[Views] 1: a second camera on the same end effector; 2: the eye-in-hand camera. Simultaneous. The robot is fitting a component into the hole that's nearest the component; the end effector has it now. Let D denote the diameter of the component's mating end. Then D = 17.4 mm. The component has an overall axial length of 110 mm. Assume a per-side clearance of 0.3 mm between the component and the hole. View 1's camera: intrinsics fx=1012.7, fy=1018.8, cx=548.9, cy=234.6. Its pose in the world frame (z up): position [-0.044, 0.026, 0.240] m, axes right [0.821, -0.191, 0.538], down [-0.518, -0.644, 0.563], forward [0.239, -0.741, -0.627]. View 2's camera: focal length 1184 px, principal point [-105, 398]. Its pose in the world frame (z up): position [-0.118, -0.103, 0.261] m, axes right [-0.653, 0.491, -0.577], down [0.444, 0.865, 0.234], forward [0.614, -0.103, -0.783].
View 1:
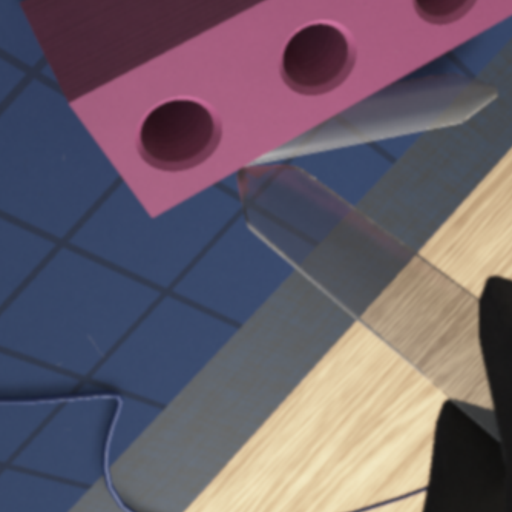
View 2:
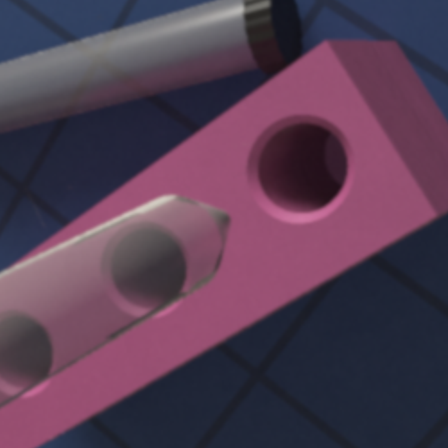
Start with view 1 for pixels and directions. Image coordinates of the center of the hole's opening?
[179, 134]
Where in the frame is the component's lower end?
[245, 174]
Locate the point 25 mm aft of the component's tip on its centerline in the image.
[302, 219]
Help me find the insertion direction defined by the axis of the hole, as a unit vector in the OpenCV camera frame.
[-0.54, -0.56, 0.63]
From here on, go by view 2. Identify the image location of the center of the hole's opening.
[299, 169]
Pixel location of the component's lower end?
[220, 221]
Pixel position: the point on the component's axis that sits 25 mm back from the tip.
[148, 259]
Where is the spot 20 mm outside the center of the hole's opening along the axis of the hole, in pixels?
[266, 178]
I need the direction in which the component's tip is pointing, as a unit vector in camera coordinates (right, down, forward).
[0.66, -0.36, 0.66]
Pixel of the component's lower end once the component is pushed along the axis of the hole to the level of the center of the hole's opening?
[274, 203]
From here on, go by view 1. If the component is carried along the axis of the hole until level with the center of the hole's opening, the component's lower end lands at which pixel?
[202, 110]
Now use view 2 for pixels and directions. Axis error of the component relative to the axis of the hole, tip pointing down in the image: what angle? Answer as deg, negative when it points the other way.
-6
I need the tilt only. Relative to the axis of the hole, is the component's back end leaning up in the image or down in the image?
Down
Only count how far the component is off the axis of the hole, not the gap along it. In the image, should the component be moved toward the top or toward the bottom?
Top
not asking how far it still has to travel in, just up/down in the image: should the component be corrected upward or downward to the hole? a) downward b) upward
b
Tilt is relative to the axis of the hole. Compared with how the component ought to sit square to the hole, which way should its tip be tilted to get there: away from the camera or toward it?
Away from the camera
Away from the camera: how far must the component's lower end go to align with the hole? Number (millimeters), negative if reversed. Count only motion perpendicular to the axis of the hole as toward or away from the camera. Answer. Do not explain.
-6.6
